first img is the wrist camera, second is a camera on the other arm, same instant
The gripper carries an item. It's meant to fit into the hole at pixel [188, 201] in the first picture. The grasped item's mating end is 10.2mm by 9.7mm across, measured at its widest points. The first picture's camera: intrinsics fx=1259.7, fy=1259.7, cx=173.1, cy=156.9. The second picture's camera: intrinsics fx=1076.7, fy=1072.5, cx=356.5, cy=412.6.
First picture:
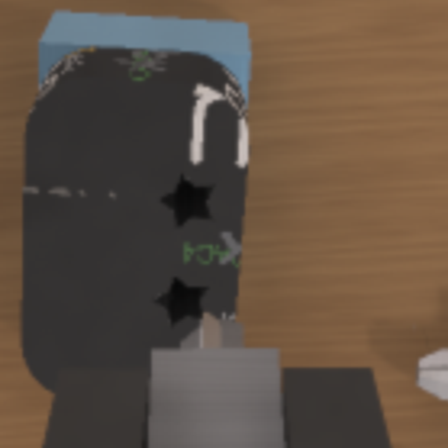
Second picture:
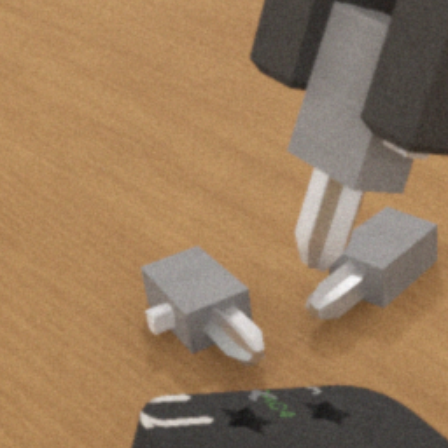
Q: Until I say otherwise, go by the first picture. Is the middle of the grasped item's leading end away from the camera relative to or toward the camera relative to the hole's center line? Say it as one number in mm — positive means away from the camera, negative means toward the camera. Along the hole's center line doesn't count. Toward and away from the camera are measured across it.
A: 10

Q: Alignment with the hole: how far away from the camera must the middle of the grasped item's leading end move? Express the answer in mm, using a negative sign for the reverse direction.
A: -10

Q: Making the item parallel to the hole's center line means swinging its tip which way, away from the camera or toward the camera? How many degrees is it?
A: 0°

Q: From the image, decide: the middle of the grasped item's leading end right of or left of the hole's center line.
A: right

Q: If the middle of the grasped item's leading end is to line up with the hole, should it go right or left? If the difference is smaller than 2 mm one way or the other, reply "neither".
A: left
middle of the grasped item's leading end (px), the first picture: [214, 327]
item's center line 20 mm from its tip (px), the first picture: [215, 393]
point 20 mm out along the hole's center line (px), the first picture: [186, 248]
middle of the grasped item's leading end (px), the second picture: [314, 266]
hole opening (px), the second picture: [246, 419]
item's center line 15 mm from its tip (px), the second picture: [339, 189]
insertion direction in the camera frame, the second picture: [-0.31, 0.85, 0.42]
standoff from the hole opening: 29 mm
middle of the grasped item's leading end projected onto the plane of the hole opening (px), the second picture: [271, 402]
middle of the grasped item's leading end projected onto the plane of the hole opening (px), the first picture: [213, 251]
